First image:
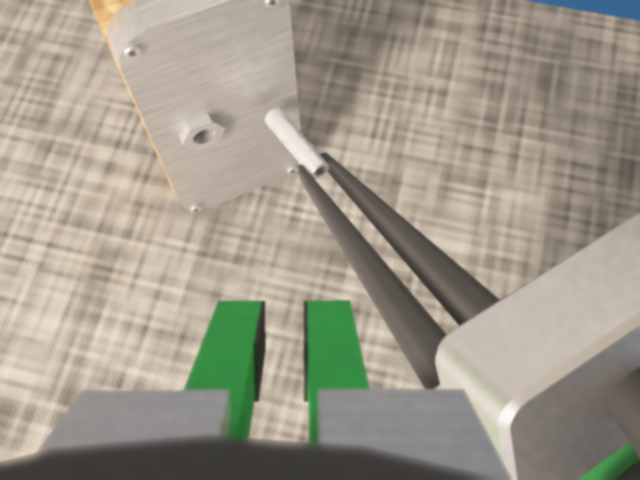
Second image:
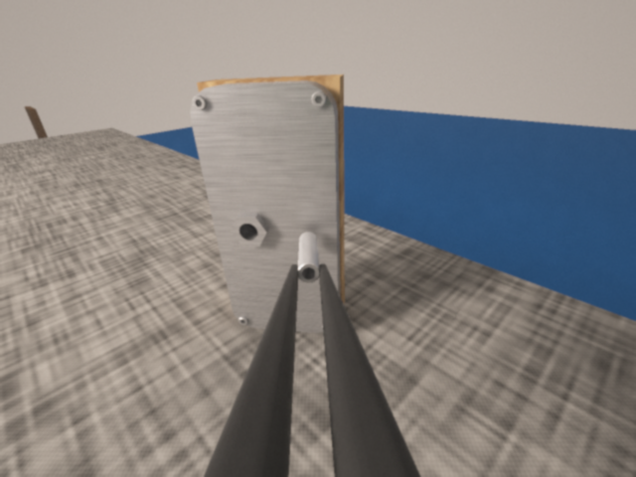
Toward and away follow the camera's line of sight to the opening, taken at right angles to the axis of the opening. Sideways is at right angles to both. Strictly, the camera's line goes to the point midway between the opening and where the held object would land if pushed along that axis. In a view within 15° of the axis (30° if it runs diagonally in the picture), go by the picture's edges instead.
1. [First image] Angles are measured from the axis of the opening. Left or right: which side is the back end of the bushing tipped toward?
Right

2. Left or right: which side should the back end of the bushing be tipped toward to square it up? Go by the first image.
Left

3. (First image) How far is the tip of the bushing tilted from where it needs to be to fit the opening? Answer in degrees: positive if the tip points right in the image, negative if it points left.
-11°

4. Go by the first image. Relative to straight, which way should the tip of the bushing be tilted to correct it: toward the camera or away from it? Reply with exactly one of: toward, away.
toward

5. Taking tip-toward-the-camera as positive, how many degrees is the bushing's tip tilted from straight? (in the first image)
-7 degrees

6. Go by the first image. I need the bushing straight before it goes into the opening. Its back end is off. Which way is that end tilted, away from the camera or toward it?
Toward the camera.

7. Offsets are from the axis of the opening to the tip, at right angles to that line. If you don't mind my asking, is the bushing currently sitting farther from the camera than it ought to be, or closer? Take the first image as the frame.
farther

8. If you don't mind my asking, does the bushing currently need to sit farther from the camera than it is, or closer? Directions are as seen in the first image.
closer

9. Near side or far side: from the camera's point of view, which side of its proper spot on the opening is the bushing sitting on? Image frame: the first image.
Far side

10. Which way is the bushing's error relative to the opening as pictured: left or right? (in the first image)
Right

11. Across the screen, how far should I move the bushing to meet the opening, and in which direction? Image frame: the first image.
26 mm to the left

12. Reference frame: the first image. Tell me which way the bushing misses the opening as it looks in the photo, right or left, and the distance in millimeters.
Right, 26 millimeters
